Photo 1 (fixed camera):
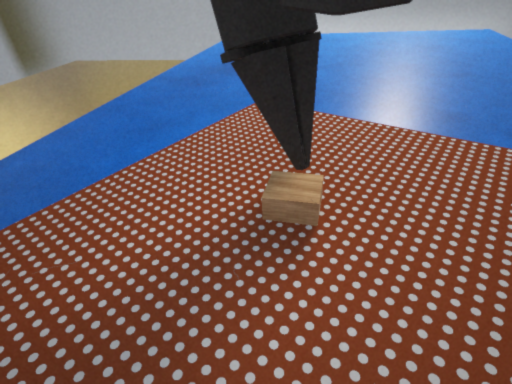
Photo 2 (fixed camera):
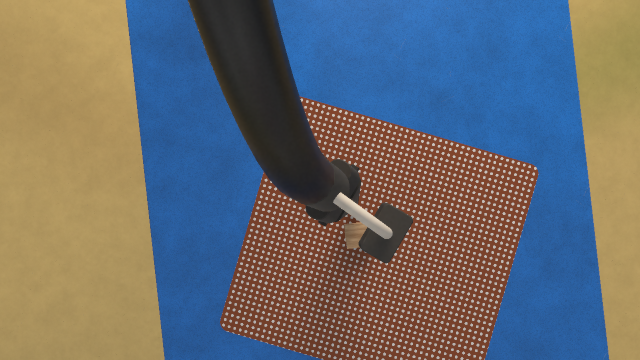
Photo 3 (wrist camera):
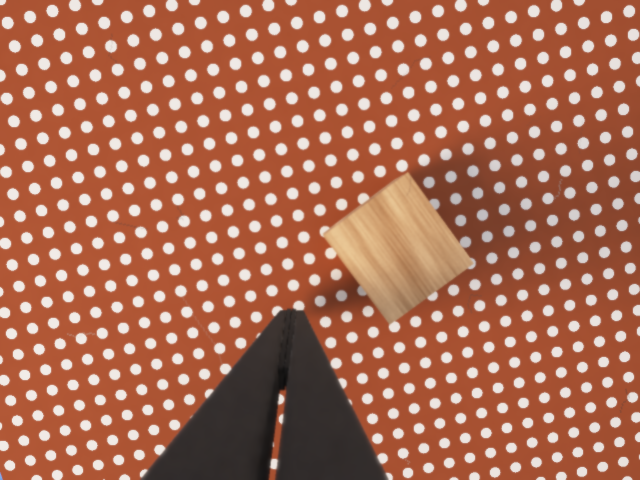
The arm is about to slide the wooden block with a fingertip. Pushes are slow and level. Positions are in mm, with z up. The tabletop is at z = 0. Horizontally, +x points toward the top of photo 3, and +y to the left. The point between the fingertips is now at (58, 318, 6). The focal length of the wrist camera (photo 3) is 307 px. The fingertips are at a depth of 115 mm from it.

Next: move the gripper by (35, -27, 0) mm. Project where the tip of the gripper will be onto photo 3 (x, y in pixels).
(363, 223)

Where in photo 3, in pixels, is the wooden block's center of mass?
(392, 247)

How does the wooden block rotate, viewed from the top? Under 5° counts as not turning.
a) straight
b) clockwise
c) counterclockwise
b

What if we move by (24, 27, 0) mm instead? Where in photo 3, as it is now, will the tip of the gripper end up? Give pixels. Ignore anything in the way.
(217, 254)

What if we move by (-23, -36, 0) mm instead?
(387, 376)
